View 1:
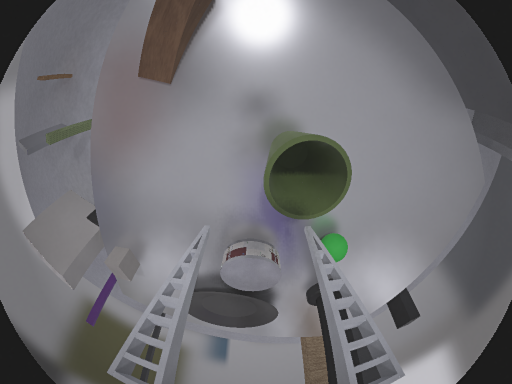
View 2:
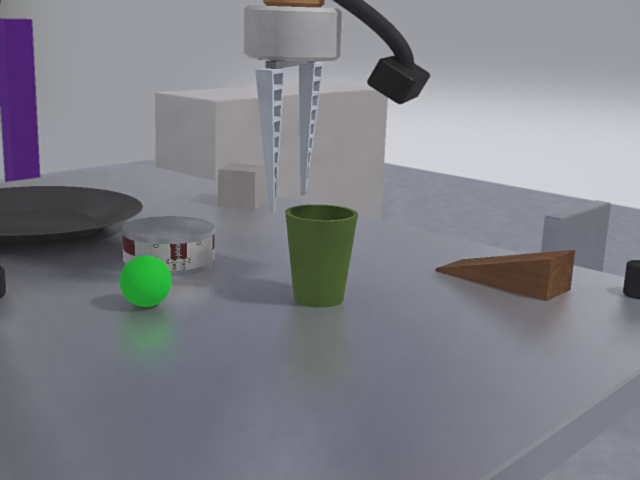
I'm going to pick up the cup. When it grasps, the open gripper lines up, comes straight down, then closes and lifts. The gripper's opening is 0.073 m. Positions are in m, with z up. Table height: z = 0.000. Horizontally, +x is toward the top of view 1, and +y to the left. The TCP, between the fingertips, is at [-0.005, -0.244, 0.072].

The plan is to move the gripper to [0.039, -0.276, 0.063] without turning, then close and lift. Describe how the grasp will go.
It's held firmly, and lifts cleanly.

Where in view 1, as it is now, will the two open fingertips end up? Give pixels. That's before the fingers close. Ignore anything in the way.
[251, 168] and [350, 171]

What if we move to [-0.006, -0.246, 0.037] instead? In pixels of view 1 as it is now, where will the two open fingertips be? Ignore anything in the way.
[221, 203] and [298, 204]

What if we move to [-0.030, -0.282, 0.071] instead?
[259, 250] and [338, 246]

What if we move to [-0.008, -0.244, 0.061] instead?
[213, 221] and [301, 221]

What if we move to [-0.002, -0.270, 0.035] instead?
[246, 199] and [322, 199]

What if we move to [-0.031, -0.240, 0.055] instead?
[214, 237] and [292, 237]

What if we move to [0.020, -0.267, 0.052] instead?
[240, 187] and [329, 187]

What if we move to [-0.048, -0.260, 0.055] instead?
[236, 249] and [309, 248]

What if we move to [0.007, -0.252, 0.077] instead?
[217, 219] and [319, 219]
